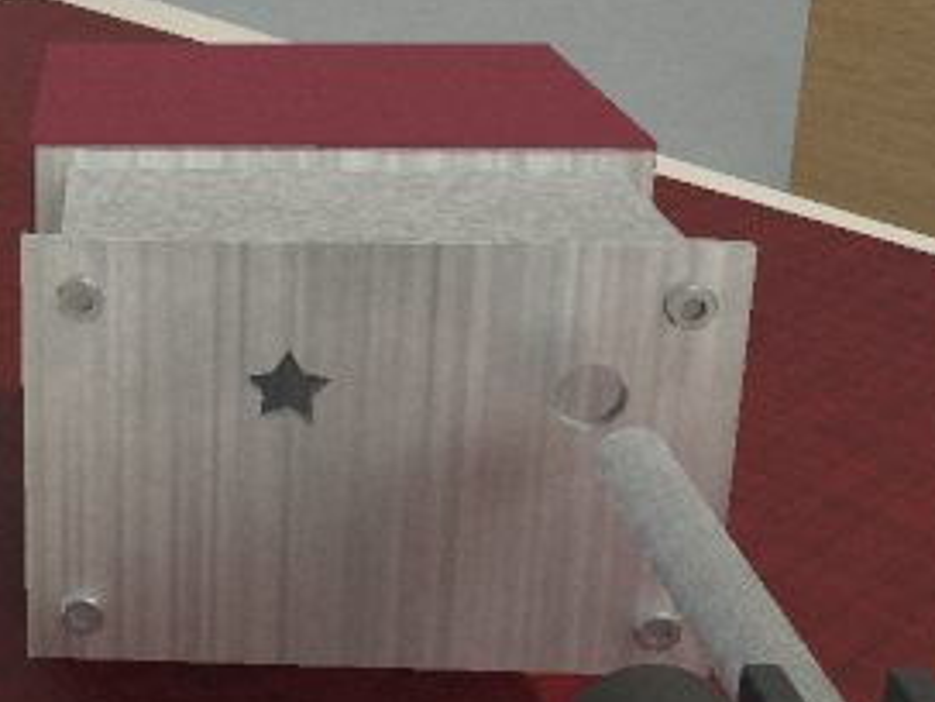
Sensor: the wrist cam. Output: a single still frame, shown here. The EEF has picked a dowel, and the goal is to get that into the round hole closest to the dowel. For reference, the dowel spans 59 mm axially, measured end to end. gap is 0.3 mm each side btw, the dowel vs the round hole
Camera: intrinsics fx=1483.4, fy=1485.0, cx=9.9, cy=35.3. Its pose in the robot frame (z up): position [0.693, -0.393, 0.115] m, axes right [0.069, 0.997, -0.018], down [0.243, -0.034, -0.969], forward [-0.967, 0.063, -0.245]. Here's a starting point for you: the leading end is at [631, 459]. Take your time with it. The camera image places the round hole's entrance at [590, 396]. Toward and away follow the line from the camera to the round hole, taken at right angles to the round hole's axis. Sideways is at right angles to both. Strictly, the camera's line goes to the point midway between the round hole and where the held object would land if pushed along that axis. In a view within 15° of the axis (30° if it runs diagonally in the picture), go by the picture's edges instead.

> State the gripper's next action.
It's lined up and straight, so slide it straight in.
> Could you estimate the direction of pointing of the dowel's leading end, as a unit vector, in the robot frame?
[-0.99, 0.14, 0.00]
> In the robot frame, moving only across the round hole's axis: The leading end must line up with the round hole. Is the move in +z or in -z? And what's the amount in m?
-z, 0.0001 m
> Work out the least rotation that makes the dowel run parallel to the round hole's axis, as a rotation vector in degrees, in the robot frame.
[0, 0, 0]
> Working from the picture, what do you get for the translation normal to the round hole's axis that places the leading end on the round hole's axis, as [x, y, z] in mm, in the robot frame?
[0.0, 0.0, -0.1]
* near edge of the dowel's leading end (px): [613, 431]
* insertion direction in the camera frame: [0.07, -0.25, 0.97]
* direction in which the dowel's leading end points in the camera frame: [0.07, -0.25, 0.97]
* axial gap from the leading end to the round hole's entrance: 0.0112 m
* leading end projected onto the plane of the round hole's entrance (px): [590, 395]
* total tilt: 0°
